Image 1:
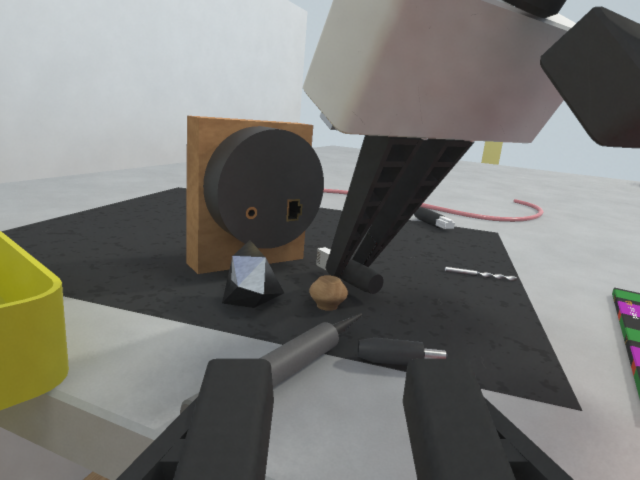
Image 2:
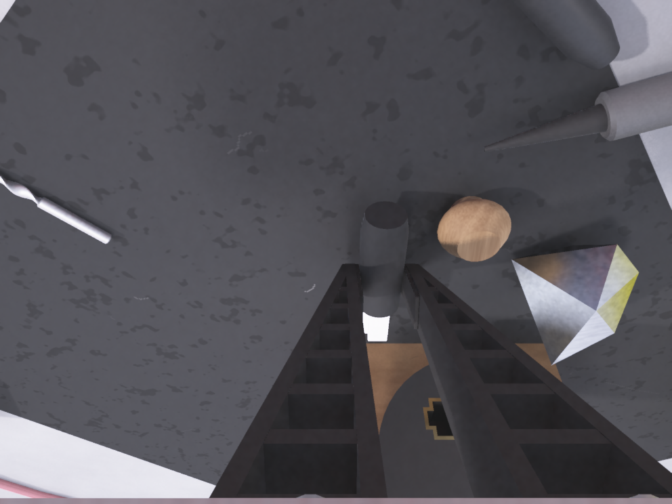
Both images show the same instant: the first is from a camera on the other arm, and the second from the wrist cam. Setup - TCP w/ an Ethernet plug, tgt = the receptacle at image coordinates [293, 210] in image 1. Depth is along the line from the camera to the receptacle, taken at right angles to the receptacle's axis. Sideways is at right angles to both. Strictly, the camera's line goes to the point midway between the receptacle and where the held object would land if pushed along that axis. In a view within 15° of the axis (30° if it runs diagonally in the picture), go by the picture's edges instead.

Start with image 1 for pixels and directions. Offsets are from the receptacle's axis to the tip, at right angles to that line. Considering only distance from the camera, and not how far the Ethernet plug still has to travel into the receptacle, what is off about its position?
It is too far from the camera

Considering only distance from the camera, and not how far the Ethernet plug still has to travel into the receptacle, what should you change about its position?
Move it closer to the camera

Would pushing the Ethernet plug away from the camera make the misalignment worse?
Yes

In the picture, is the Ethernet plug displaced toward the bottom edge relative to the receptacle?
Yes

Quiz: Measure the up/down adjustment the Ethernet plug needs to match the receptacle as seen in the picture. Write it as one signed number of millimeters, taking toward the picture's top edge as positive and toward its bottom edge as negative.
+19.1 mm

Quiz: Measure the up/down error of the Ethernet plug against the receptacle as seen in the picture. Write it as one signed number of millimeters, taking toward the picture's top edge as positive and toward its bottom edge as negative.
-19.1 mm
